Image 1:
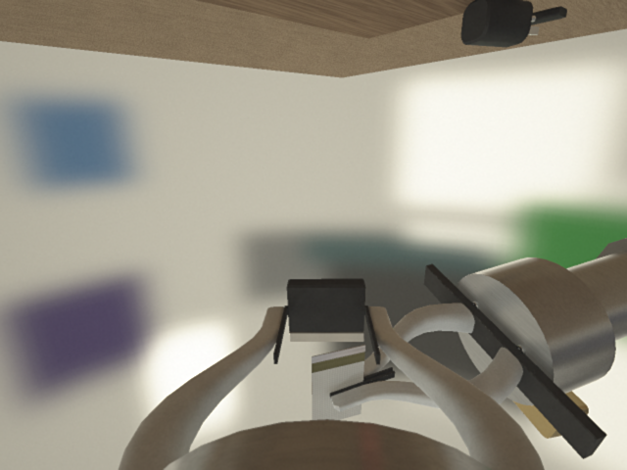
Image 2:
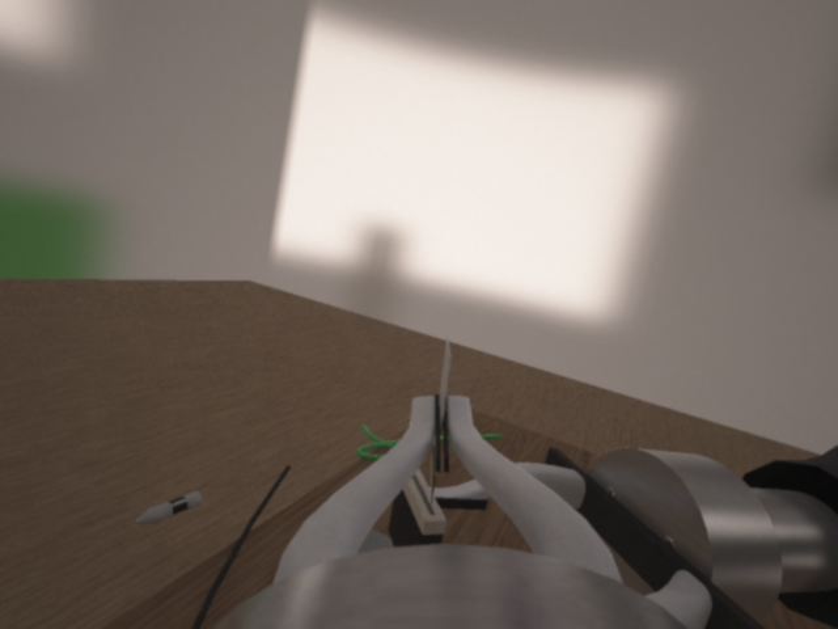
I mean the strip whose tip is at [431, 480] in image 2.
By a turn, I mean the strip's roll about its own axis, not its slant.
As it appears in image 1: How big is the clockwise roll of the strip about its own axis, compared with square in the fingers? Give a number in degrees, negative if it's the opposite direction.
+0.7
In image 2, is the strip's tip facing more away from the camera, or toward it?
Away
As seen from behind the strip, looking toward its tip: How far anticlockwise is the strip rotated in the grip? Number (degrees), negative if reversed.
+0.7
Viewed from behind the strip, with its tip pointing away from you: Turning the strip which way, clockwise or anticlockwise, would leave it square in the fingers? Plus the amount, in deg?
0.7 degrees clockwise
